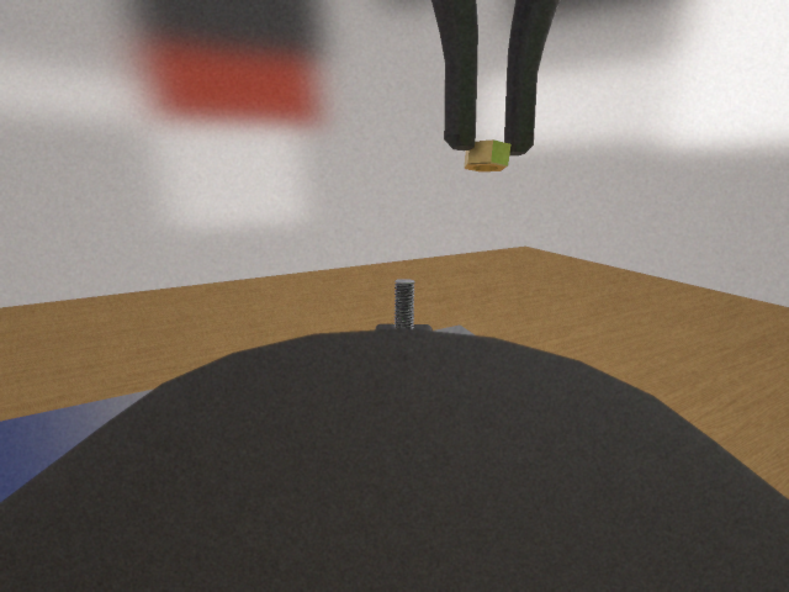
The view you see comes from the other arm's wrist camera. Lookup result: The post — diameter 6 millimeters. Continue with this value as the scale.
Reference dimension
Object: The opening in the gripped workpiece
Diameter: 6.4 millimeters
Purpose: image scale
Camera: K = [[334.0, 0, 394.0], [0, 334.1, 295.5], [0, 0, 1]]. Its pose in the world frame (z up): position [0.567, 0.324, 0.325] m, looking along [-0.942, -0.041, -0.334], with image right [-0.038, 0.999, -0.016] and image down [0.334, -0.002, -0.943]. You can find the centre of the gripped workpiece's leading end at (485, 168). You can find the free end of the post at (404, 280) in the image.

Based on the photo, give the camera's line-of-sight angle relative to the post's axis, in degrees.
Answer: 80
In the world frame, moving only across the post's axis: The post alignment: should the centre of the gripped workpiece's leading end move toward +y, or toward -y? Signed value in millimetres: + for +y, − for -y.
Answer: -19.3
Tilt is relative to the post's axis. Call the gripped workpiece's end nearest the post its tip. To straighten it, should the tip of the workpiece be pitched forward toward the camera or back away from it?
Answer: The tip should be pitched back away from the camera.
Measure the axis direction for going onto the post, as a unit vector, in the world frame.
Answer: [0.12, -0.02, -0.99]
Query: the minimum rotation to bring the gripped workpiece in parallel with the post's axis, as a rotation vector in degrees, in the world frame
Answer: [3, 3, 0]
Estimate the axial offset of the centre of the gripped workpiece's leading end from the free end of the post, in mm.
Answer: 29.7
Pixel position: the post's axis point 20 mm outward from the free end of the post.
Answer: (406, 209)
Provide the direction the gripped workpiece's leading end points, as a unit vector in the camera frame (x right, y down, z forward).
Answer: [-0.06, 0.98, 0.18]
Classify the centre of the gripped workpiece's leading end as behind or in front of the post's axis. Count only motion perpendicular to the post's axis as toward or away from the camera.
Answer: in front
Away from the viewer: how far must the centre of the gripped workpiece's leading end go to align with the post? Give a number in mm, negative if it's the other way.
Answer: +5.3
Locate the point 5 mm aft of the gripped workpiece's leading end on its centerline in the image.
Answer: (487, 146)
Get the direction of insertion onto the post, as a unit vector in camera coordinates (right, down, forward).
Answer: [-0.01, 0.98, 0.22]
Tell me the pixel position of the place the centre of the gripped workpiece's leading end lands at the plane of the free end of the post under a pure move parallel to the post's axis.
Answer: (477, 286)
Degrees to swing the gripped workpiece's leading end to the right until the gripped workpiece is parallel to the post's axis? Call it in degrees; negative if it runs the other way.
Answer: +3
